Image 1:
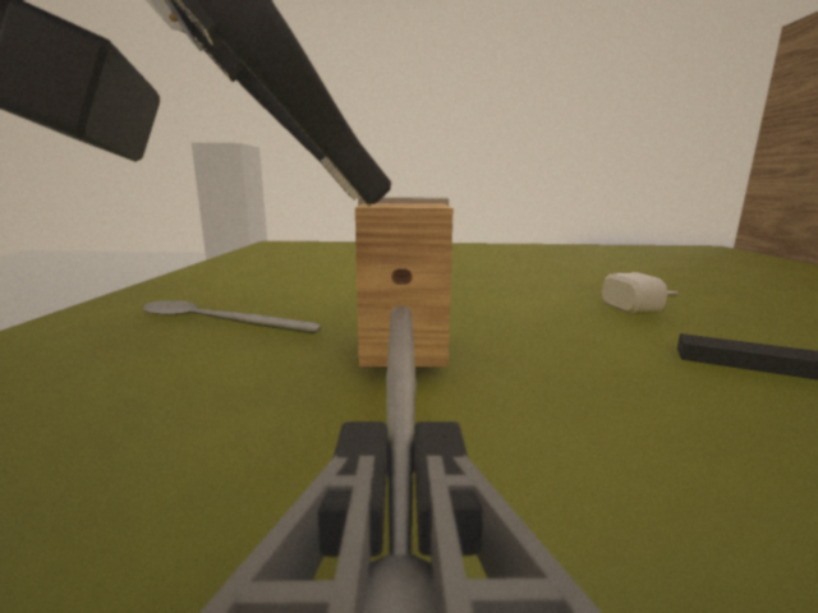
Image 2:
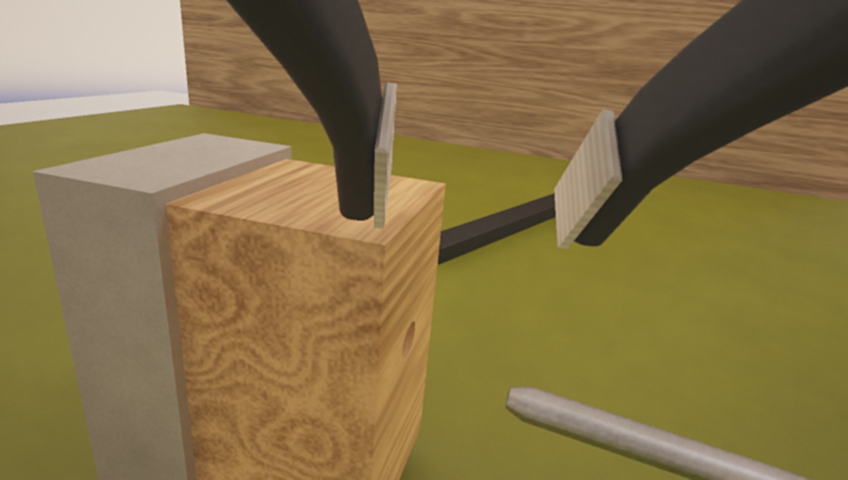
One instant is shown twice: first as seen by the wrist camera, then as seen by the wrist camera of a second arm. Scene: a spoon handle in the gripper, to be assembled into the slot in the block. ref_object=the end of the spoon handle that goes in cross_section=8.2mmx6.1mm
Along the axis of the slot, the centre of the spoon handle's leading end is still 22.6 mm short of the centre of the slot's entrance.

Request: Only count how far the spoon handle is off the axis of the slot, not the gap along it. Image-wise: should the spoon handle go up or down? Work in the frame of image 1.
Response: Up
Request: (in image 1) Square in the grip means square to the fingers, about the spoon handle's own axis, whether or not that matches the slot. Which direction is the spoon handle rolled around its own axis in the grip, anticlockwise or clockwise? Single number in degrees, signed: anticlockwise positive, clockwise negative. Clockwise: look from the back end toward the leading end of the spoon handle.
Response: 0
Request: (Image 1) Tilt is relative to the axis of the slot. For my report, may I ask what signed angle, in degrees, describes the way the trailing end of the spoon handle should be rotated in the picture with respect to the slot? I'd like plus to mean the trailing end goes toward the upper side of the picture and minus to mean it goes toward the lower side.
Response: +6°
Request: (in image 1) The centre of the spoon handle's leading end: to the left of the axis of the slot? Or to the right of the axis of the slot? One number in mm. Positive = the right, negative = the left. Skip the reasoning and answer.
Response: 0
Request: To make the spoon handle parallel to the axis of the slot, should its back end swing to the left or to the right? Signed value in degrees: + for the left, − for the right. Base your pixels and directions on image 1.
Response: 0
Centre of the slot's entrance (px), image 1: (401, 276)
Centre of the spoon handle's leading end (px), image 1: (401, 309)
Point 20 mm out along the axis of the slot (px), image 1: (401, 287)
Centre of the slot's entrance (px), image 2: (408, 339)
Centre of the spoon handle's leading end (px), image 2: (507, 397)
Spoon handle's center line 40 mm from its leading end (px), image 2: (706, 464)
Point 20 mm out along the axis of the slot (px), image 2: (501, 361)
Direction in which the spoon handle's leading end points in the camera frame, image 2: [-0.94, -0.27, 0.18]
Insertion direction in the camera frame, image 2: [-0.96, -0.18, 0.22]
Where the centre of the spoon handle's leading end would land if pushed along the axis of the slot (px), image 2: (405, 372)
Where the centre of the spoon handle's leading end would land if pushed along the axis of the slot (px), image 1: (401, 295)
